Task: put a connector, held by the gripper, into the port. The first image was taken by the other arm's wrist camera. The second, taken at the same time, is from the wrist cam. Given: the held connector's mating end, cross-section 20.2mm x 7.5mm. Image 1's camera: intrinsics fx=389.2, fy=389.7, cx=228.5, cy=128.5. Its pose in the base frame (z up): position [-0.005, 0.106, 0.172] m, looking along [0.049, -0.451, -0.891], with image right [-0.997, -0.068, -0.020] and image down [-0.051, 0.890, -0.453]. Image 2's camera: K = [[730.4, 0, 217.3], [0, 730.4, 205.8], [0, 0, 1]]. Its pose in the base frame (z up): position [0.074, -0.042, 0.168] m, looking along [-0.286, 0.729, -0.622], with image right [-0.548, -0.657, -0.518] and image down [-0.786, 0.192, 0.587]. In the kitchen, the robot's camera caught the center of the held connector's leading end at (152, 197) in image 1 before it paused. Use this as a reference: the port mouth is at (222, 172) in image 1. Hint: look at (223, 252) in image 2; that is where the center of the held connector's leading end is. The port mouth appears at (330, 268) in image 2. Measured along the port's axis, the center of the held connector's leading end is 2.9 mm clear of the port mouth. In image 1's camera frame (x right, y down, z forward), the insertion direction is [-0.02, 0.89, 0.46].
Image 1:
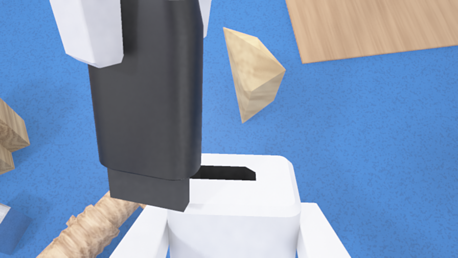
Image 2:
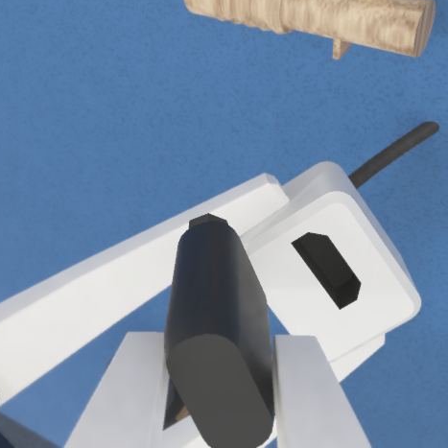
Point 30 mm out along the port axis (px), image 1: (223, 79)
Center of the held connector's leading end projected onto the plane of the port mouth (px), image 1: (153, 205)
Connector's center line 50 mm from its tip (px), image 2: (220, 391)
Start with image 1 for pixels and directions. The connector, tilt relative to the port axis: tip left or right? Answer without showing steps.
Left
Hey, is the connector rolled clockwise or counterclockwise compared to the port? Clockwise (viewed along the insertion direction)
Clockwise
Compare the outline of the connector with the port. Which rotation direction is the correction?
Counterclockwise
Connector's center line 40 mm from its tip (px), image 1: (144, 47)
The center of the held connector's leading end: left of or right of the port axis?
Left
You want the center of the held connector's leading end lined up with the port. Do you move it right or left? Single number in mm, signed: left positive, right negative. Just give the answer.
-19.9
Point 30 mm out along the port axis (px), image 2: (346, 338)
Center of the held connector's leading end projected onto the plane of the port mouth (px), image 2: (223, 247)
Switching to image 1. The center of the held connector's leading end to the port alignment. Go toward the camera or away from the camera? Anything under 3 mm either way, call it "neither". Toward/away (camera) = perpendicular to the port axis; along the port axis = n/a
Away
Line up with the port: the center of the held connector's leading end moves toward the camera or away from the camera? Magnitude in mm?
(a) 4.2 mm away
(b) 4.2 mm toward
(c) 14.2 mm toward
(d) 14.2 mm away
d
